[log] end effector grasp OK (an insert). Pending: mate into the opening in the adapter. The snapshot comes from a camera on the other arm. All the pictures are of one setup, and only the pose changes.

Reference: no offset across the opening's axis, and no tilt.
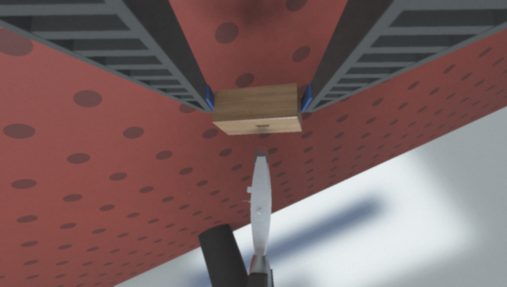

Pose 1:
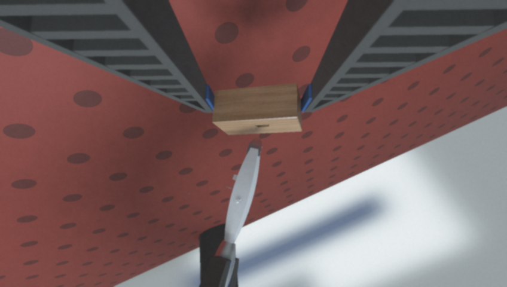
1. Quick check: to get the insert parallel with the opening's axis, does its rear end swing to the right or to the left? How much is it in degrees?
14 deg right
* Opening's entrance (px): (262, 125)
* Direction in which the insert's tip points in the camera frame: [0.27, -0.95, 0.18]

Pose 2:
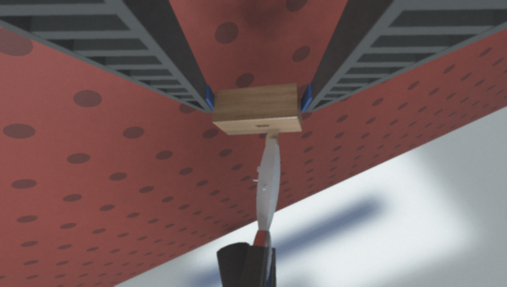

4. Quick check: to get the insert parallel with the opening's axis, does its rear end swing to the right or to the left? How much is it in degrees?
5 deg right
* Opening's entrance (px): (262, 125)
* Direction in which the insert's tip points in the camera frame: [0.12, -0.93, 0.34]

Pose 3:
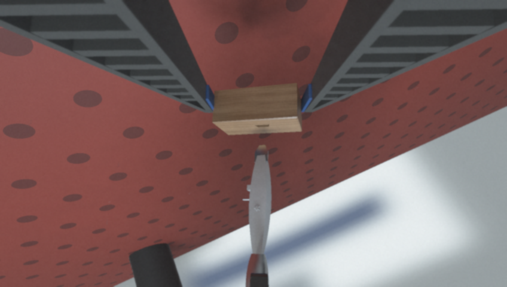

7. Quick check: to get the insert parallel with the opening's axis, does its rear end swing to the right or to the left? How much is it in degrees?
1 deg right
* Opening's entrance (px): (262, 125)
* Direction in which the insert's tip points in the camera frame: [0.05, -0.93, 0.35]
